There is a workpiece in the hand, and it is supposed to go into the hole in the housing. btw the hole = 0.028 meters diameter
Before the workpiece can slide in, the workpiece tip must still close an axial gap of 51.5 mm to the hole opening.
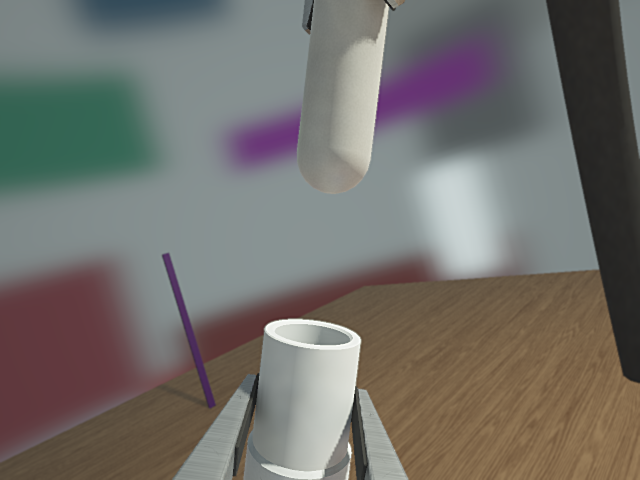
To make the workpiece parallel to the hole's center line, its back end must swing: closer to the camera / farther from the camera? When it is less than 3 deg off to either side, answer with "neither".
neither
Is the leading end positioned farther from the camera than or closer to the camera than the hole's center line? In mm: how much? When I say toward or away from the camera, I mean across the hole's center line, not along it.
0.0 mm
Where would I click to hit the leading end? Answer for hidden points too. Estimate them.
(329, 192)
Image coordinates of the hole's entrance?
(312, 332)
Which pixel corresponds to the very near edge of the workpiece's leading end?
(329, 191)
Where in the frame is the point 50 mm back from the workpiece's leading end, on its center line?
(345, 54)
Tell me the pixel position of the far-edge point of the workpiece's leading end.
(328, 193)
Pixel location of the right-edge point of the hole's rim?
(350, 336)
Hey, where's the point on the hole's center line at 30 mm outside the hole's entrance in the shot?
(322, 251)
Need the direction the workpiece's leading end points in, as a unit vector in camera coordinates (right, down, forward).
[-0.12, 0.99, 0.03]
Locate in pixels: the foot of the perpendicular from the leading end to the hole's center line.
(329, 192)
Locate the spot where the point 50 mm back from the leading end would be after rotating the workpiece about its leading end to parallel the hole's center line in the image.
(345, 54)
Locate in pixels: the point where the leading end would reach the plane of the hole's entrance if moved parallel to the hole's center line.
(312, 332)
